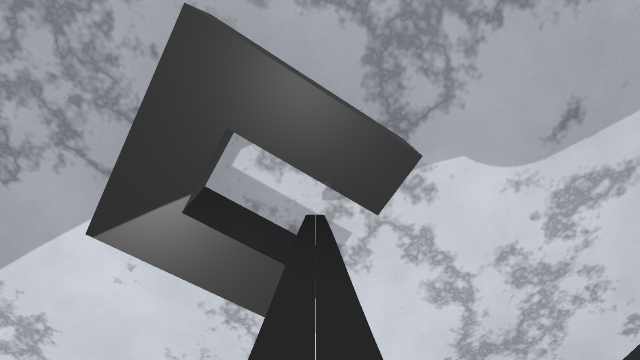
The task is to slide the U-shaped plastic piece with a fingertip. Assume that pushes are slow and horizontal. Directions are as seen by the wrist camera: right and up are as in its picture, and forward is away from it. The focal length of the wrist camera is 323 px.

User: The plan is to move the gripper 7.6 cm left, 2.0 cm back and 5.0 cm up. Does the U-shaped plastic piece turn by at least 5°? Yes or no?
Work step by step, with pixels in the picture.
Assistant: The push goes from (315, 218) to (119, 94).
In the picture, it goes mostly left.
The center of mass is at (242, 176).
The push's line passes through the center of mass.
Pushing left, through the center of mass, slides it with almost no turn.
Answer: No

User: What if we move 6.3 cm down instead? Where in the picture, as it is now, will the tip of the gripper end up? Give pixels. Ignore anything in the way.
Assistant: (315, 357)

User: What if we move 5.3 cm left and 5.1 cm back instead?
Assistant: (130, 238)
